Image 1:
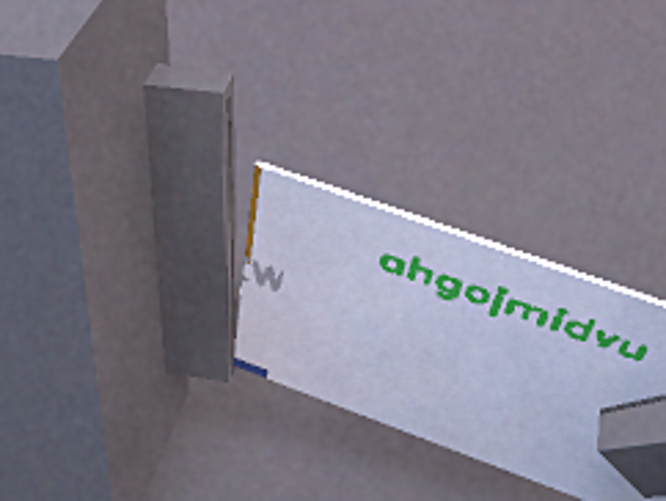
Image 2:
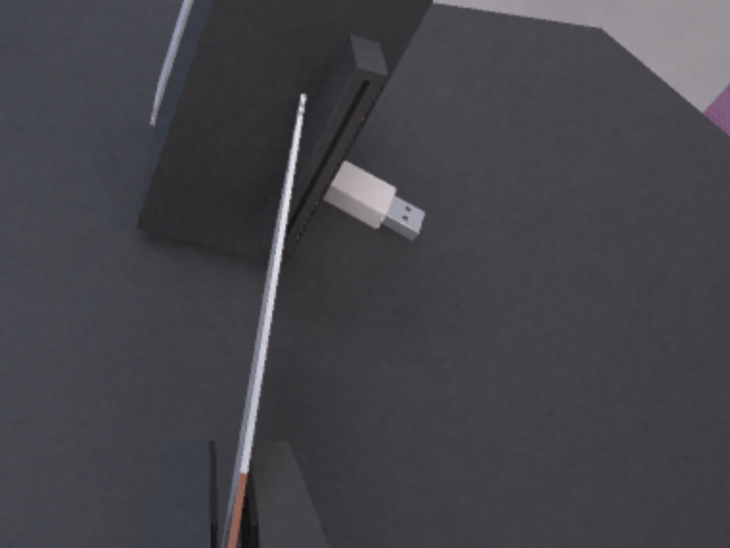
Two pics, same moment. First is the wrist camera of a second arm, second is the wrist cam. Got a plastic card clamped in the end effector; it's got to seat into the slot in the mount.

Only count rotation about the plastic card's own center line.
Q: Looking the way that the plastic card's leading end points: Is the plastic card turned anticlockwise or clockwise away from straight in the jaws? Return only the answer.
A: clockwise
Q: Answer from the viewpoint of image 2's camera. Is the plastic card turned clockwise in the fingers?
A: yes
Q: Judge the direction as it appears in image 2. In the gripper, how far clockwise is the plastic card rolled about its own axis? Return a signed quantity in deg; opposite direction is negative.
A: +1.8
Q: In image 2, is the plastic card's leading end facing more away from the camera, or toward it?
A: away
